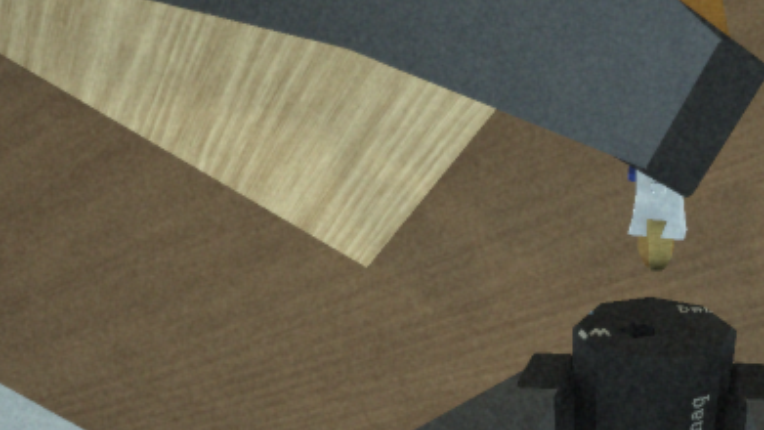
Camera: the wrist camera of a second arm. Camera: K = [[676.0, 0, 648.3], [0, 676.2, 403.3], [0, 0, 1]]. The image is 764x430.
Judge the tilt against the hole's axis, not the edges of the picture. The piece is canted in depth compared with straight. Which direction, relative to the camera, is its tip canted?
Away from the camera
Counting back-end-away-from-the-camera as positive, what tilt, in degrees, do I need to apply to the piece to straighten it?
6 degrees
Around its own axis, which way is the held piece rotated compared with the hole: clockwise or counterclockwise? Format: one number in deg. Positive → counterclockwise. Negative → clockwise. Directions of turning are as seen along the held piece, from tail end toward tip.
-11
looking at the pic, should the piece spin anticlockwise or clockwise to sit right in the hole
anticlockwise
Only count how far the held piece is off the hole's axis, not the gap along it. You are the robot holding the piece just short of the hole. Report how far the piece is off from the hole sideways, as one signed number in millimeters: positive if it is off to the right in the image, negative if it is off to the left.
+2 mm
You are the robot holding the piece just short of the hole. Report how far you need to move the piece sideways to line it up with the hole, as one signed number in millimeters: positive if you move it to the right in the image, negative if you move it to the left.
-2 mm
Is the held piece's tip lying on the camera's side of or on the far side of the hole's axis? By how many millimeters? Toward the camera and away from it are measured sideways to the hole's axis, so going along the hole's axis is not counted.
far side, 1 mm
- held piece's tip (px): [656, 266]
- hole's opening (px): [639, 330]
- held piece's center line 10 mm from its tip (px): [658, 212]
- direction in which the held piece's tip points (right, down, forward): [-0.04, 0.81, 0.59]
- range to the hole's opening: 12.9 cm
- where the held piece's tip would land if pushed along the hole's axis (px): [652, 329]
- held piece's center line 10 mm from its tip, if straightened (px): [659, 210]
